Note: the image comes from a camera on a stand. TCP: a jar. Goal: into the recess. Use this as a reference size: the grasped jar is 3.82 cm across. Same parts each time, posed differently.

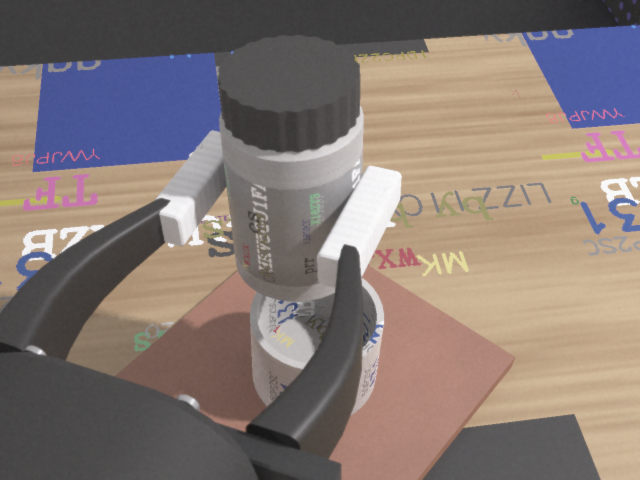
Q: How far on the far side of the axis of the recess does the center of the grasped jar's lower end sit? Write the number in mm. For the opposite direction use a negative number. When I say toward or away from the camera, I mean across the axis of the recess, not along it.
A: -1.4
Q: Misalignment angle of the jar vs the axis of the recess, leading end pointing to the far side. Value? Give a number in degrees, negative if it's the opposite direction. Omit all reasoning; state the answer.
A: -5
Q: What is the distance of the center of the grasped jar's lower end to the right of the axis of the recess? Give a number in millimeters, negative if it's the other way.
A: -6.5
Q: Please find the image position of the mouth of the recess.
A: [317, 313]
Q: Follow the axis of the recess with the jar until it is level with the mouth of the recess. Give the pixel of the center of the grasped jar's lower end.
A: [297, 316]

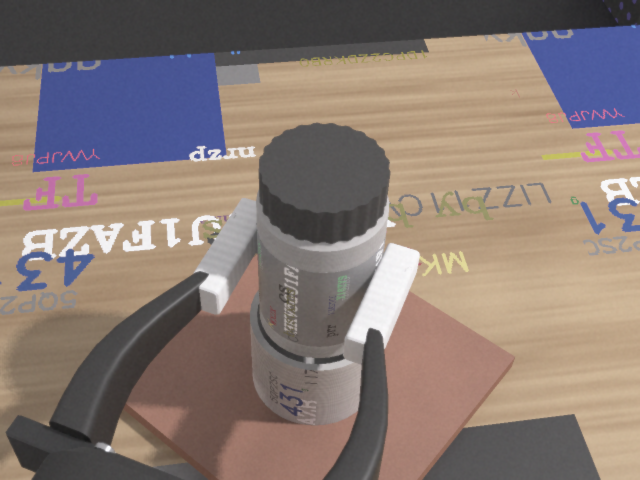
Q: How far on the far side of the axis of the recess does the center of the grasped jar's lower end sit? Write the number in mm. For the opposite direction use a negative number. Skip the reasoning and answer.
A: 0.0
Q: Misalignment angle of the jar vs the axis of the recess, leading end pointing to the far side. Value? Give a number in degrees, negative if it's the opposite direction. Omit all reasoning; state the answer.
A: 0
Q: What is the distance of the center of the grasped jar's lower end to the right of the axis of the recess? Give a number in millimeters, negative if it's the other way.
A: 0.0
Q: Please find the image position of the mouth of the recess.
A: [317, 313]
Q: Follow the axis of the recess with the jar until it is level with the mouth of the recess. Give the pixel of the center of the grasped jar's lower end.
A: [317, 313]

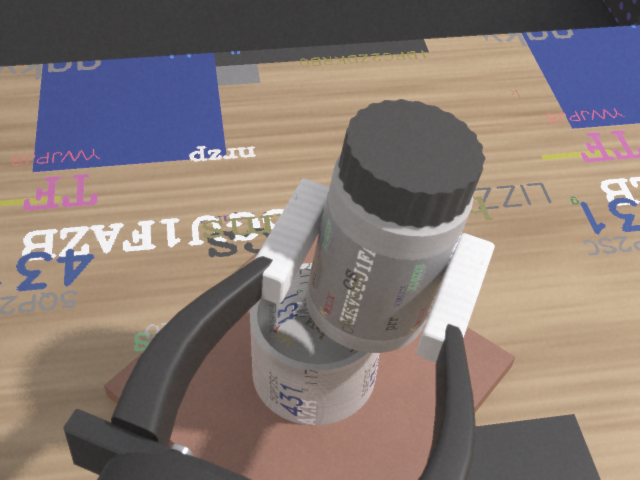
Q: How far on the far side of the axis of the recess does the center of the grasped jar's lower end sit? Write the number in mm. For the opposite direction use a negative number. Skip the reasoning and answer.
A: -7.7
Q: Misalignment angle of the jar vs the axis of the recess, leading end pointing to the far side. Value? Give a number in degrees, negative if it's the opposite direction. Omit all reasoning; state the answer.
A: -1
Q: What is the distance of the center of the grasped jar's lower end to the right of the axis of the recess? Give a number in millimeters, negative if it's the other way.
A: 15.2
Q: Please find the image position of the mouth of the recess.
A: [317, 313]
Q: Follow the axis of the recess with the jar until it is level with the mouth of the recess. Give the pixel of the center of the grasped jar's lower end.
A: [361, 336]
